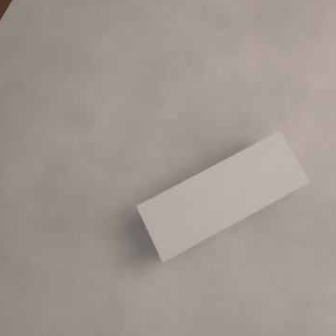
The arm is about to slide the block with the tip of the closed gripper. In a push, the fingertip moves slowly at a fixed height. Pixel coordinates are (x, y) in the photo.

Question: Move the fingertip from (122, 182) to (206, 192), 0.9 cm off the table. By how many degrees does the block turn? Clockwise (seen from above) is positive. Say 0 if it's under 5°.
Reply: -21
